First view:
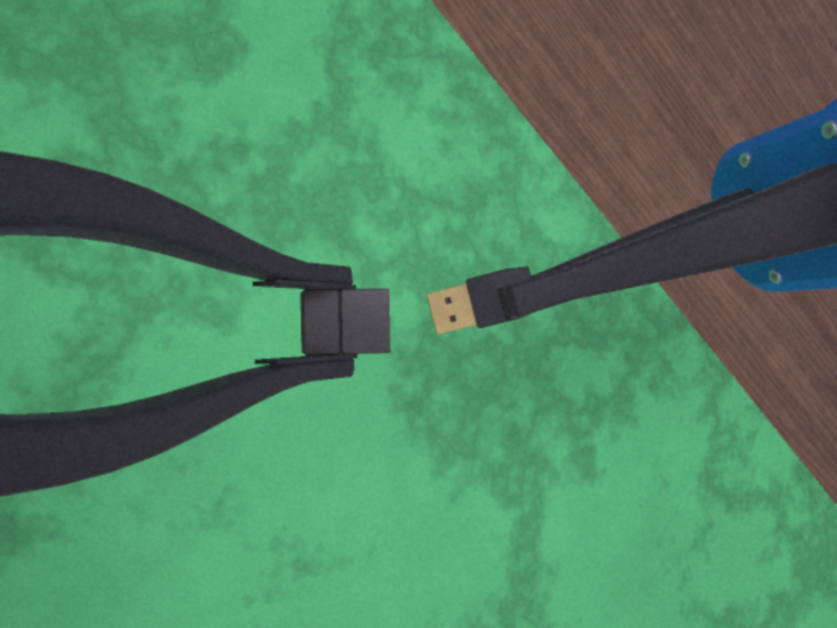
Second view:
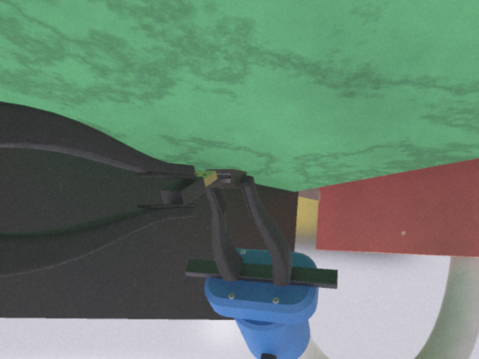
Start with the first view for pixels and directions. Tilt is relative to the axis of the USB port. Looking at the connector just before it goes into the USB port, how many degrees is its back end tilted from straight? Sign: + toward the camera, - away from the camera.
+24.7°

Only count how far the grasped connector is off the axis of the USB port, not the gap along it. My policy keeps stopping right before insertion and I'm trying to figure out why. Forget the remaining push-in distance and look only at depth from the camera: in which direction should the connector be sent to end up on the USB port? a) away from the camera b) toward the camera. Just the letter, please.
b

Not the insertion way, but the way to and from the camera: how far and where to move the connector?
1.4 mm closer to the camera

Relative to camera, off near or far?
Far

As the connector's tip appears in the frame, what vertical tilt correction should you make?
Tip tilted up

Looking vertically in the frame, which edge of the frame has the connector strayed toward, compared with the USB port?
The top edge
